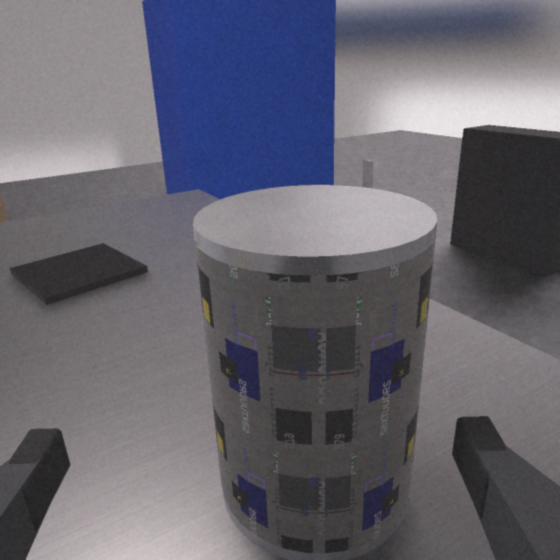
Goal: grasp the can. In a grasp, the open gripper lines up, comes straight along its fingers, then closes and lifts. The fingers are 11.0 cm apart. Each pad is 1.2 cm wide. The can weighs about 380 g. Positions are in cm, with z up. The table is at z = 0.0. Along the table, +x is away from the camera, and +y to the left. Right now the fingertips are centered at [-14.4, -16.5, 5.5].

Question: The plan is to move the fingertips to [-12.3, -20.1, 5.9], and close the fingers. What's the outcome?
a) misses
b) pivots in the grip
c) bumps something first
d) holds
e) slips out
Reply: e

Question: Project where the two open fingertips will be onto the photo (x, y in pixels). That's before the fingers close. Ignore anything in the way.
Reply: [203, 385] and [548, 375]

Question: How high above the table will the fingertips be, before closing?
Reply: 5.9 cm

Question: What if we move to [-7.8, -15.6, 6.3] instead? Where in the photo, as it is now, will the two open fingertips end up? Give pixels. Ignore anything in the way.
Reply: [104, 313] and [379, 304]

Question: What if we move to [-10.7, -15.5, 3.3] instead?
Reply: [93, 421] and [388, 413]

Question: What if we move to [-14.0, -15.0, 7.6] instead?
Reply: [2, 376] and [399, 364]
